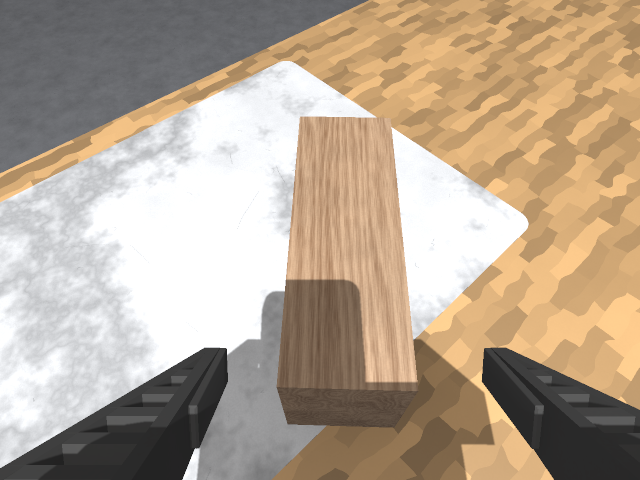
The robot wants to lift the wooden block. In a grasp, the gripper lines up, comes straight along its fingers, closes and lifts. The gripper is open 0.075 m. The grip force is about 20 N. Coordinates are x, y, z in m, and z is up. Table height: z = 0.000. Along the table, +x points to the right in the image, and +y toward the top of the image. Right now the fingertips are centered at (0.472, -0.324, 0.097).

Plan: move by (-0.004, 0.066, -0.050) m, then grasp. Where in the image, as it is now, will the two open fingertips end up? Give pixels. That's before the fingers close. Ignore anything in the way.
(254, 263) and (410, 263)

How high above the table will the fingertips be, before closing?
0.047 m

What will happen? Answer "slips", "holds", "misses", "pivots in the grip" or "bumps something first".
holds

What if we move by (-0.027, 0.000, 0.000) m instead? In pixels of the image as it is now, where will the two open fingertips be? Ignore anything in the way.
(135, 364) and (389, 364)

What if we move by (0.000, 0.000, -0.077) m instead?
(258, 422) and (428, 422)

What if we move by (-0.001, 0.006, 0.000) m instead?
(226, 344) and (473, 344)

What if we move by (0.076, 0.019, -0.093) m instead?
(417, 388) and (566, 388)

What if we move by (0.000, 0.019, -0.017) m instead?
(242, 328) and (455, 328)

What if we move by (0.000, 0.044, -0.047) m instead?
(259, 301) and (427, 301)

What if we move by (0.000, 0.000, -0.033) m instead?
(244, 395) and (453, 395)
